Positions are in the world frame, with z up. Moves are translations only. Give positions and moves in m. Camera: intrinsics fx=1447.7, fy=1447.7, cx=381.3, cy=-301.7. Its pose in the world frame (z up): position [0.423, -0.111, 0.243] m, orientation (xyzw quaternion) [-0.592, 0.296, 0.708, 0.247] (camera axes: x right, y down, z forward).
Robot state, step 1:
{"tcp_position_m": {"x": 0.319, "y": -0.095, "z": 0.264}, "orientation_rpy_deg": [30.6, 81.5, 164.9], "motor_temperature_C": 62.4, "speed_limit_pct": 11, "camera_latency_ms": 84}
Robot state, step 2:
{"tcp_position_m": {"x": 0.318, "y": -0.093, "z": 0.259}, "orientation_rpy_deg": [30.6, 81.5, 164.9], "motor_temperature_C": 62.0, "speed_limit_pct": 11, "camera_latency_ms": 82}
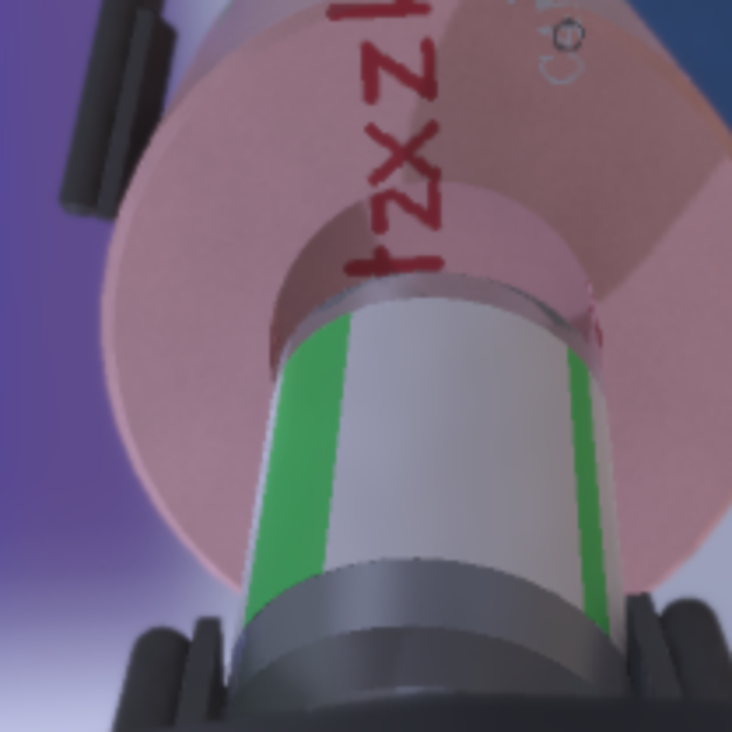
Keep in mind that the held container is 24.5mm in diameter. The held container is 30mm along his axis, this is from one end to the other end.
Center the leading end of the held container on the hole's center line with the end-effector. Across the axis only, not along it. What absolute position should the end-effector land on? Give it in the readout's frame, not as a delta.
{"x": 0.316, "y": -0.095, "z": 0.259}
